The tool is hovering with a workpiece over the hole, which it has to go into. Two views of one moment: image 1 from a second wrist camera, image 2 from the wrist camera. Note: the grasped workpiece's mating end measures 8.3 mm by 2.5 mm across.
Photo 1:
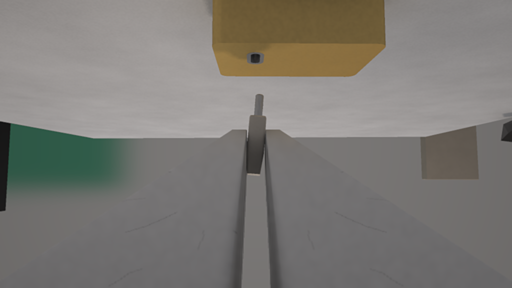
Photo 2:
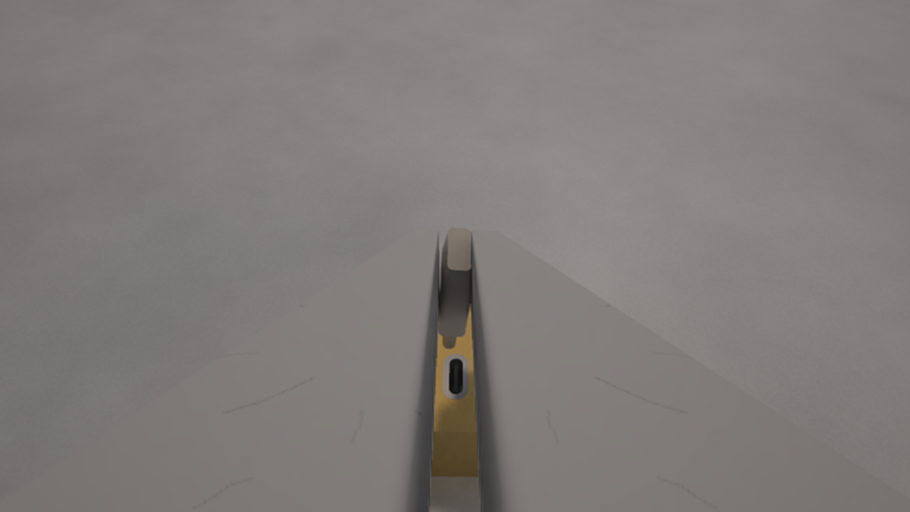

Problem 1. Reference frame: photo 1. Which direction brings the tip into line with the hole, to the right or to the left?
left
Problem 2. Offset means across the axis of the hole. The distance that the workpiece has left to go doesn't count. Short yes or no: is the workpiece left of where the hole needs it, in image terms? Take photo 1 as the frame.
No
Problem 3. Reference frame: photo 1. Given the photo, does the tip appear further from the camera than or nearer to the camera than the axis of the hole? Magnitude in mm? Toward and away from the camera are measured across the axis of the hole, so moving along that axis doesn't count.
further, 2.3 mm
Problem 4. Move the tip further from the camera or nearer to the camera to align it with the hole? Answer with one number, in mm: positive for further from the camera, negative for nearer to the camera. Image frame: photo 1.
-2.3
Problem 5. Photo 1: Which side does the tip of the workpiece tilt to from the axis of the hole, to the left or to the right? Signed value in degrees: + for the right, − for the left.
+4
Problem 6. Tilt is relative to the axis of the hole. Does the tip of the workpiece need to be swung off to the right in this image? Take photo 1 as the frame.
No.
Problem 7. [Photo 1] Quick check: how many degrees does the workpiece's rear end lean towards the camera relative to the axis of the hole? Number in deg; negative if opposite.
+4
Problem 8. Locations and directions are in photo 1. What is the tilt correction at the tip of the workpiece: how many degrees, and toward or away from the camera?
4° toward the camera
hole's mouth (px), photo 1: (255, 58)
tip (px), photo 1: (259, 97)
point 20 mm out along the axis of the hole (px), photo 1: (255, 122)
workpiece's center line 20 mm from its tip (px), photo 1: (254, 161)
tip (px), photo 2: (449, 331)
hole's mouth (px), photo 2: (455, 376)
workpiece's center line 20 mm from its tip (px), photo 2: (457, 264)
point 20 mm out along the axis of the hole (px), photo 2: (456, 313)
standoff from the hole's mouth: 11.8 mm
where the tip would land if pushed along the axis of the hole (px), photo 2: (449, 366)
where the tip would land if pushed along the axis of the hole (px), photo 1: (259, 60)
